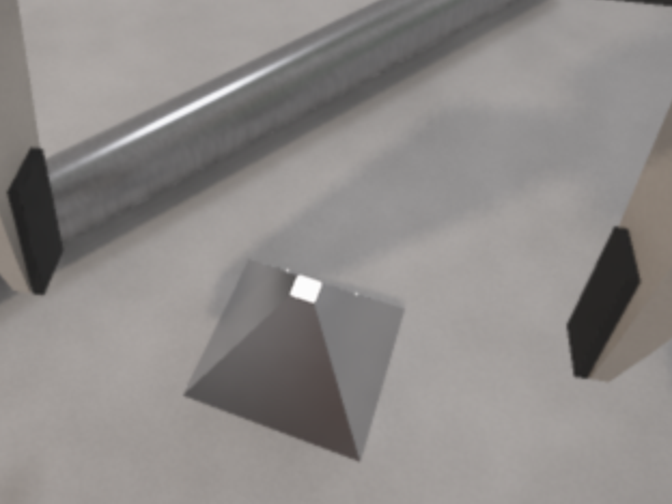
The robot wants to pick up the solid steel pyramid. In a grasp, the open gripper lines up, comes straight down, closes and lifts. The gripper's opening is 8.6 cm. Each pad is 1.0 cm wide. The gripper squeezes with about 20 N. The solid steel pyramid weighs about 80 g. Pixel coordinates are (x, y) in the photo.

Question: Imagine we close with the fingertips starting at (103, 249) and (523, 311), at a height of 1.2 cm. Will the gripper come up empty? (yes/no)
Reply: yes
